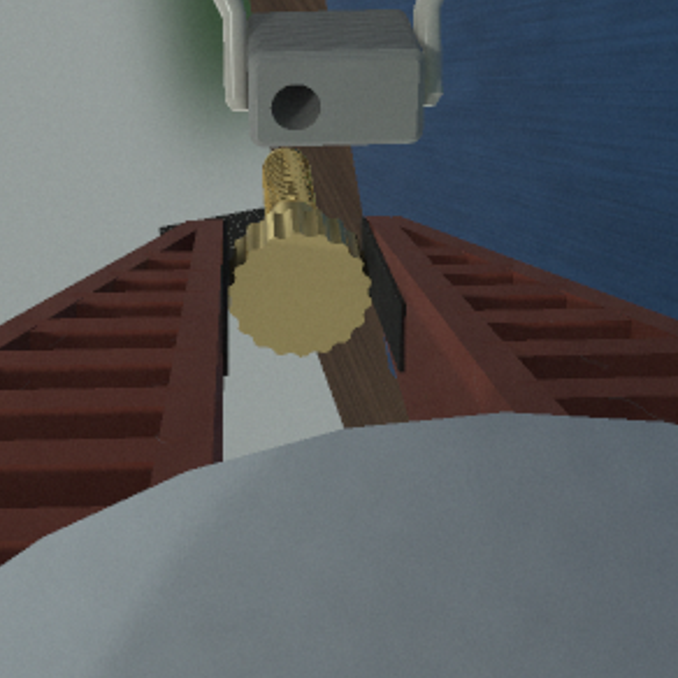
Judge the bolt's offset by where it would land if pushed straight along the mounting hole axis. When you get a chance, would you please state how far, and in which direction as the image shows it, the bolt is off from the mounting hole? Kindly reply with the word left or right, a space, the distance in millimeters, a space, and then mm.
left 3.0 mm
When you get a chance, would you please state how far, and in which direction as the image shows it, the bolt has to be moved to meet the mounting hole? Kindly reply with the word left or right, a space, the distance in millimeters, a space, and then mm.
right 3.0 mm
